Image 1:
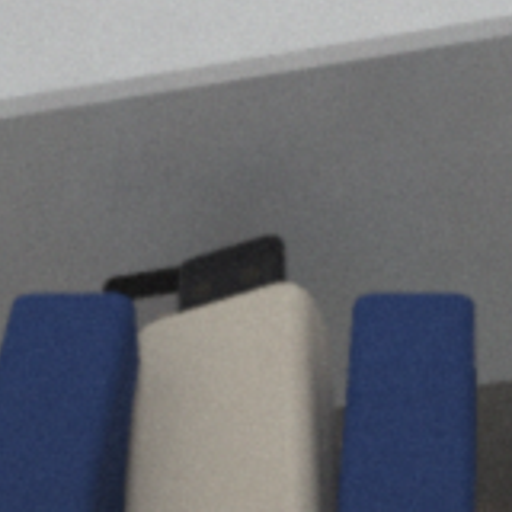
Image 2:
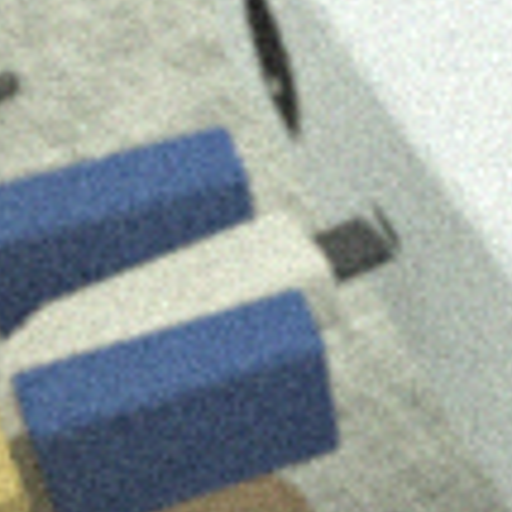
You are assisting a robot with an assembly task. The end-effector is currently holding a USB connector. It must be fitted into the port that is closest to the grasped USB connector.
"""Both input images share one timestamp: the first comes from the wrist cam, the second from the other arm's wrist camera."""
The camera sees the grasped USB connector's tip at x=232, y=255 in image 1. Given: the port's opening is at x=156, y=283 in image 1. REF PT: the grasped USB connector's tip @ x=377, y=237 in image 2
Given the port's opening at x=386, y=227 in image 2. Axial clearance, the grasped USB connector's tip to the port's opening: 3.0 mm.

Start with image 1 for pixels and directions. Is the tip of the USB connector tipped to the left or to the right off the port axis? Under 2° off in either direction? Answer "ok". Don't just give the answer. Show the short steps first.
Tip at x=232, y=255
10 mm back along its center line: x=232, y=373
If it were straight, that would be at x=219, y=370
The difference has a component of 13.7 px to the right
At about 14.18 px/mm, that's 13.7 / 14.18 = 1.0 mm
Its back end leans asin(1.0 / 10) = 6° that way, so its tip points to the left
=> Left

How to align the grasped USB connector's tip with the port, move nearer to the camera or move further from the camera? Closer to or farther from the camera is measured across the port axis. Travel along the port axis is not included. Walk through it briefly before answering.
Image 1: tip at x=232, y=255, port at x=156, y=283
Image 2: tip at x=377, y=237, port at x=386, y=227
Let g be the gap along the axis, d the offset away from image 1's camera, and s the offset to the right in image 1
s ≈ 5.5 mm
In image 1 it looks -2.4 mm out along the axis: 0.75 g + 0.67 d - 0.01 s = -2.4
In image 2 it looks 1.1 mm out along the axis: 0.98 g + 0.17 d - 0.12 s = 1.1
Solving: g = 3.0 mm, d = -6.8 mm
=> Further

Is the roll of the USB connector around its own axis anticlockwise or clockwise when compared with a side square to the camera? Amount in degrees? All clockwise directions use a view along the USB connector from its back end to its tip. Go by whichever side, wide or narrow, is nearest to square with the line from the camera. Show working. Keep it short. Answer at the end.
Across its tip, its midline runs from x=180, y=271 to x=283, y=239
Square to the camera, that would run from x=177, y=259 to x=286, y=251
So it's rolled about 19° anticlockwise
=> Anticlockwise, 19°

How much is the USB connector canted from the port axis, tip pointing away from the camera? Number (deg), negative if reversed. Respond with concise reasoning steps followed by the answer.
Tip at x=232, y=255
10 mm back along its center line: x=232, y=373
If it were straight, that would be at x=219, y=370
The difference has a component of 2.5 px further from the camera
At about 10.37 px/mm, that's 2.5 / 10.37 = 0.2 mm
Its back end leans asin(0.2 / 10) = 1° that way, so its tip points nearer to the camera
=> -1

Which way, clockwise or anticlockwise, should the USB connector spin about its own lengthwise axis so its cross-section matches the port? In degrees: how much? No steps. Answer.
Clockwise, 6°

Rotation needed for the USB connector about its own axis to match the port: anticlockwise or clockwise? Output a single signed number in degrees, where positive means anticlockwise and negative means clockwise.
-6

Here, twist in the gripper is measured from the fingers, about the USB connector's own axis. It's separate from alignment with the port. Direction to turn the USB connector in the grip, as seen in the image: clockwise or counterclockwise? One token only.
clockwise

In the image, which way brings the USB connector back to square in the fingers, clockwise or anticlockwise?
clockwise

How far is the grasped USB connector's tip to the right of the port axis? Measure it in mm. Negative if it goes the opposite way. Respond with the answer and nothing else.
+5.5

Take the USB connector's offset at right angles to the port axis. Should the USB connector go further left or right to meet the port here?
left

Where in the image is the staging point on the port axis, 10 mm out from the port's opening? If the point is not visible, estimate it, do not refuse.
x=138, y=396

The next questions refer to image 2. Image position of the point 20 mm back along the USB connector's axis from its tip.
x=183, y=319

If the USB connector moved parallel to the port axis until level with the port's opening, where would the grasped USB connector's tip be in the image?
x=406, y=227

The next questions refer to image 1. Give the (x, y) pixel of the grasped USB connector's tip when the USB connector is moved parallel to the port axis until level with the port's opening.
x=235, y=223

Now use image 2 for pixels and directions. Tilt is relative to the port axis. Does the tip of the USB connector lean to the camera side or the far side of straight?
It leans to the far side, by 2°.

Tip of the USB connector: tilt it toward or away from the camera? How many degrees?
Toward, 2°
